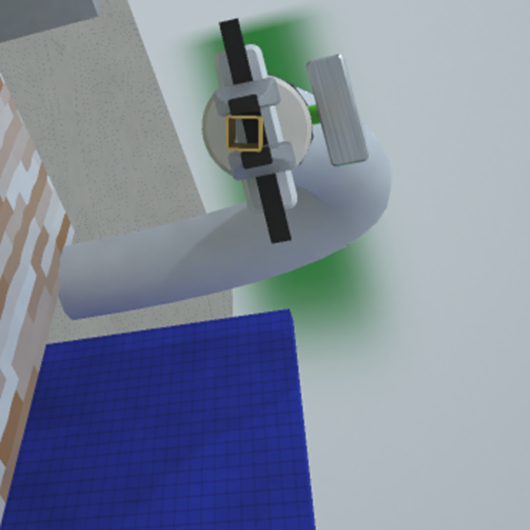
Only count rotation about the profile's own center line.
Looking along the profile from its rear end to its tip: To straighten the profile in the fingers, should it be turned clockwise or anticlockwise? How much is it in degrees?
14 degrees clockwise
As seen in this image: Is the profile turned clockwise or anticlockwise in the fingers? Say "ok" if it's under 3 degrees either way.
clockwise
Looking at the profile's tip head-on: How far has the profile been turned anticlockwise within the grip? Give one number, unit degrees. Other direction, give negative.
-14
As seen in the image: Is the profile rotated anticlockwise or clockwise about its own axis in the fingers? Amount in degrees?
14 degrees clockwise
